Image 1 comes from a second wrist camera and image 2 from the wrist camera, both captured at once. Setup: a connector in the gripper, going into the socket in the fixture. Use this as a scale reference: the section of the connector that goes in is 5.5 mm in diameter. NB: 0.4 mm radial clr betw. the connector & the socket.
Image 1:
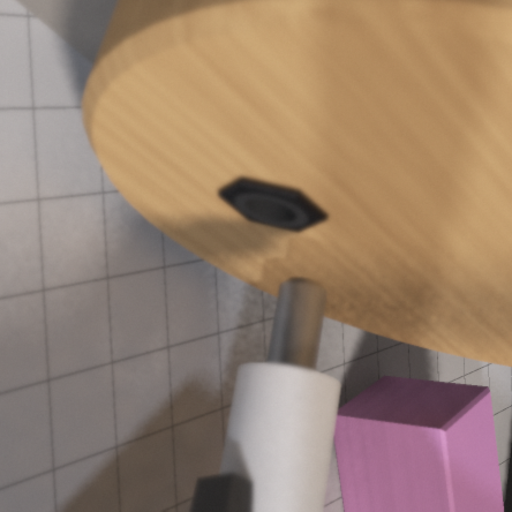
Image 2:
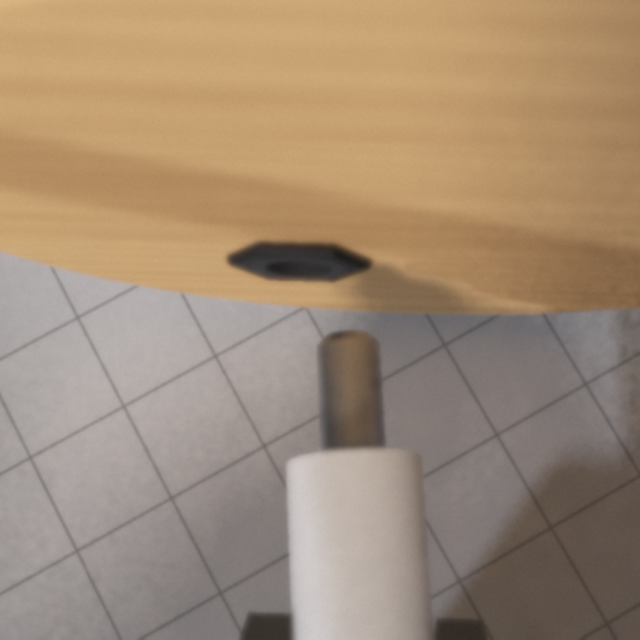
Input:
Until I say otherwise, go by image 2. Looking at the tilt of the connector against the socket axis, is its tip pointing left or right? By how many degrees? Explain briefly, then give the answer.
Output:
Tip at (347, 336)
20 mm back along its center line: (359, 568)
If it were straight, that would be at (339, 570)
The difference has a component of 19.1 px right
At about 11.93 px/mm, that's 19.1 / 11.93 = 1.6 mm
Its rear end leans asin(1.6 / 20) = 5° that way, so its tip points left
=> Left, 5 degrees
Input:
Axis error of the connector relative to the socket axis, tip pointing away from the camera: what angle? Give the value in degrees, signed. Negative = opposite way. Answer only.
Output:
+4
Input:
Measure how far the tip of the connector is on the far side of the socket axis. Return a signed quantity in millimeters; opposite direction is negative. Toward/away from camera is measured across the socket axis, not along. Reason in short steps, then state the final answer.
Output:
Image 2: tip at (347, 336), socket at (299, 268)
Image 1: tip at (304, 282), socket at (271, 210)
Let g be the gap along the axis, d the offset away from image 2's camera, and s the offset to the right in image 2
s ≈ 4.6 mm
In image 2 it looks 5.8 mm out along the axis: 0.97 g + 0.23 d = 5.8
In image 1 it looks 6.0 mm across the axis (right is positive): -0.8 d + 0.6 s = 6.0
Solving: g = 6.9 mm, d = -4.0 mm
=> -4.0
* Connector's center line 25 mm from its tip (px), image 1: (268, 505)
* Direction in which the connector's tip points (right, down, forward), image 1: [0.16, -0.92, 0.35]
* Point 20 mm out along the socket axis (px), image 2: (289, 489)
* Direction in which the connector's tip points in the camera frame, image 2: [-0.05, -0.94, 0.33]
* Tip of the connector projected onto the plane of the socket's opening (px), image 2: (350, 260)
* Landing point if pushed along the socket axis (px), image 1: (319, 228)
